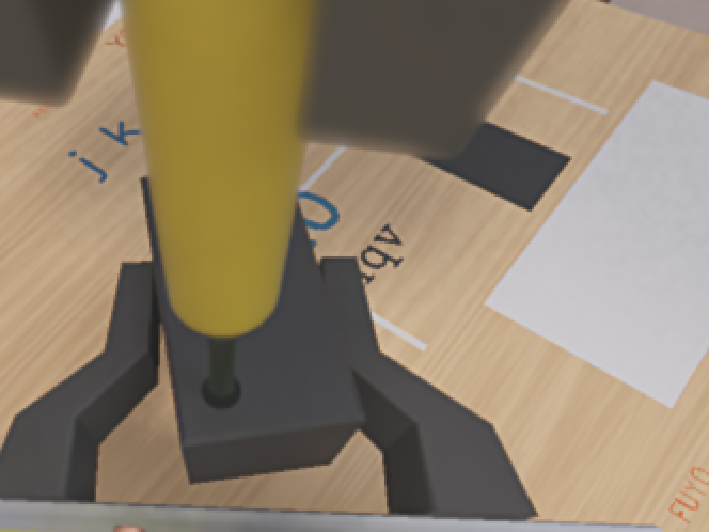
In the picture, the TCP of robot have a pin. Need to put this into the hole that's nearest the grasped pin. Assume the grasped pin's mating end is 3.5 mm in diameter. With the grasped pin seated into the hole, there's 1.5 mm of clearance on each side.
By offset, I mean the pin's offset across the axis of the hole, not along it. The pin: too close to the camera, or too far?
Too close
